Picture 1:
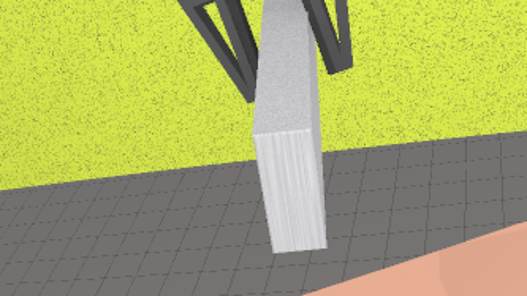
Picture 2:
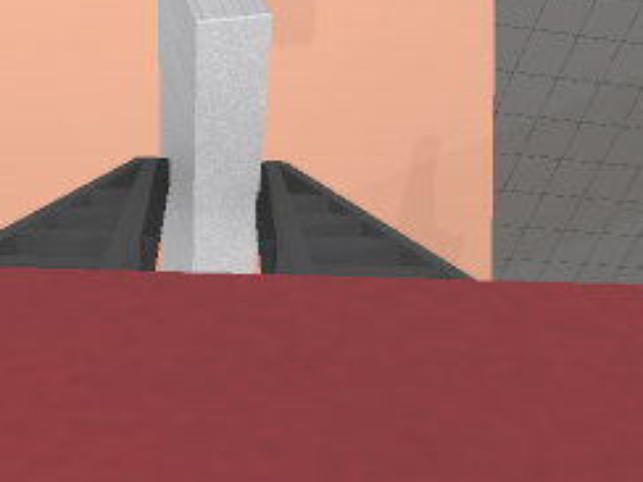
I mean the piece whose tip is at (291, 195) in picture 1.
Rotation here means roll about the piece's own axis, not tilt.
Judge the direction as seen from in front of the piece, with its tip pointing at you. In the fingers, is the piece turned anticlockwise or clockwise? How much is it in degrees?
Clockwise, 15 deg
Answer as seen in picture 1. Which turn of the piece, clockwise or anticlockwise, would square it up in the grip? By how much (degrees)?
Anticlockwise, 15 deg
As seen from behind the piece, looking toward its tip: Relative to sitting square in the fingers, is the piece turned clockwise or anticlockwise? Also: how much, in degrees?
Anticlockwise, 15 deg
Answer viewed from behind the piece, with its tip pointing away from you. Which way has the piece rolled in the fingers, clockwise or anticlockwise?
Anticlockwise
